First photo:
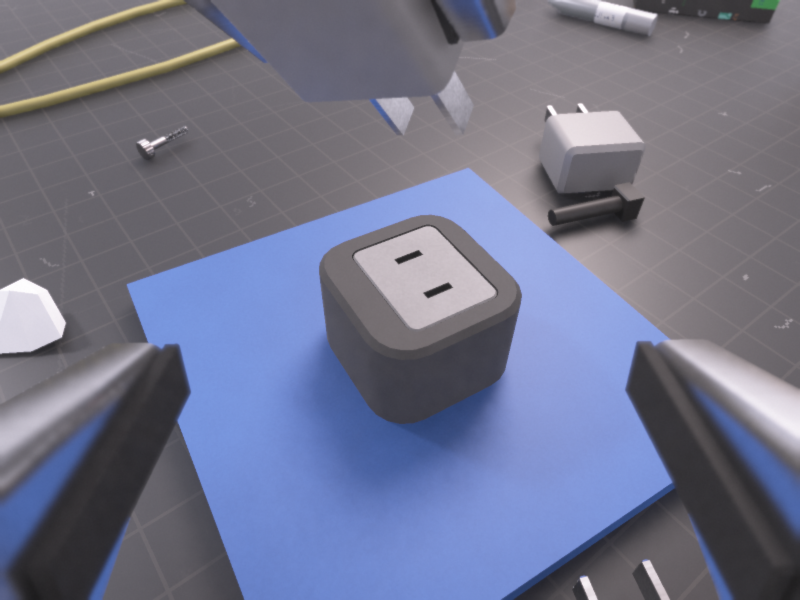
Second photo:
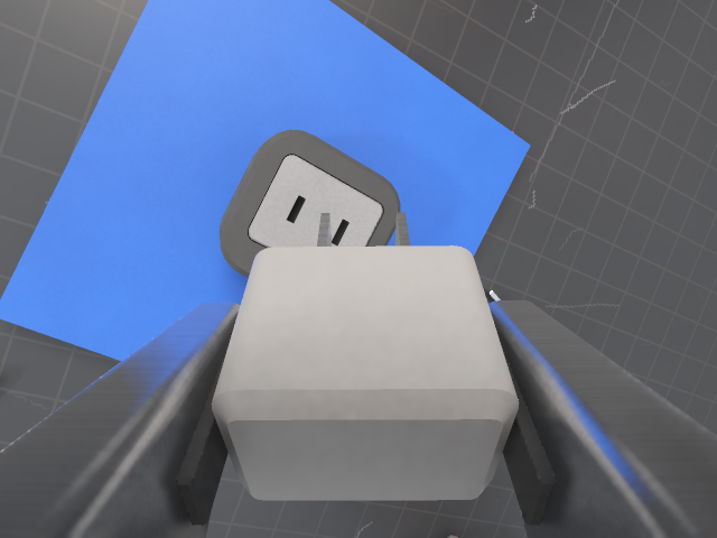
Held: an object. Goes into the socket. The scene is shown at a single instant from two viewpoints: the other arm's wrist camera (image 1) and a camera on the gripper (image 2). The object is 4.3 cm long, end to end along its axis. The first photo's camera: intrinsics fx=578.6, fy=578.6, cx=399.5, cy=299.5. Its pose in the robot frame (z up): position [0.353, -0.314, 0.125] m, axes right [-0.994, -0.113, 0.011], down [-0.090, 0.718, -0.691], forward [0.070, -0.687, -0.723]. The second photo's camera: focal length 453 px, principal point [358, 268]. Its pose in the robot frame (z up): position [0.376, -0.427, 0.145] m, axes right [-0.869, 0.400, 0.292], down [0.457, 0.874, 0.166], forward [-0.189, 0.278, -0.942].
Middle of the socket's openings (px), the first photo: [423, 273]
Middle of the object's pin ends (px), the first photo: [435, 122]
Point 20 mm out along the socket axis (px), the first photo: [426, 202]
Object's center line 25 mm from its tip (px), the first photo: [365, 18]
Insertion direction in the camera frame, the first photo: [-0.01, 0.69, 0.72]
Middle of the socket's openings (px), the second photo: [318, 221]
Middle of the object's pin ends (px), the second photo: [363, 226]
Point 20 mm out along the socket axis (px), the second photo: [338, 227]
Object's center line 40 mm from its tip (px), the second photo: [364, 440]
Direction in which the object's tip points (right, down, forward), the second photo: [0.00, -0.63, 0.77]
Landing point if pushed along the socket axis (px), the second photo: [318, 215]
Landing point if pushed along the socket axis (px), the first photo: [426, 269]

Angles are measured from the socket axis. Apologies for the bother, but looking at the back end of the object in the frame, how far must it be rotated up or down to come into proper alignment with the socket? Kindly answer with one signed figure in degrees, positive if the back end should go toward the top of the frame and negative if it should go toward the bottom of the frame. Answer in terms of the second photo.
+29°

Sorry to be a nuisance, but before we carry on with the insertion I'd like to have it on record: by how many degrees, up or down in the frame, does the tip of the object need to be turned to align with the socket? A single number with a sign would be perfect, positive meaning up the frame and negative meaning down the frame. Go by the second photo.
-29°

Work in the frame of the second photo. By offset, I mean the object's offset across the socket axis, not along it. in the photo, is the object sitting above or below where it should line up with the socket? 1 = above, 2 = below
1

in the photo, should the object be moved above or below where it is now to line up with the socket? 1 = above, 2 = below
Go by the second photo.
2

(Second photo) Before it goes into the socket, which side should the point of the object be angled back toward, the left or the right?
It should be angled back toward the left.

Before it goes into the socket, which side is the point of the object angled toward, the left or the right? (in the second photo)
It's angled toward the right.

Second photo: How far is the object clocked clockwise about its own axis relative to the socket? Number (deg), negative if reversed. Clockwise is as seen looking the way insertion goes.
-33

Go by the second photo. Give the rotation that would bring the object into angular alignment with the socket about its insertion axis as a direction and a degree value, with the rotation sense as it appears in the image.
clockwise 33 deg

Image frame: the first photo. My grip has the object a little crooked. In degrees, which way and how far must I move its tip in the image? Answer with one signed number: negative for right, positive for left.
27°

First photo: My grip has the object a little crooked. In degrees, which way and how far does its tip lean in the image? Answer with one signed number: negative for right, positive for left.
-27°

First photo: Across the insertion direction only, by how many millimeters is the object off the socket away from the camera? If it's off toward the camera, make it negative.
+1 mm

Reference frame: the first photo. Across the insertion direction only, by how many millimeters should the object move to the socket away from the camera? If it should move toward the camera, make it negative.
-1 mm
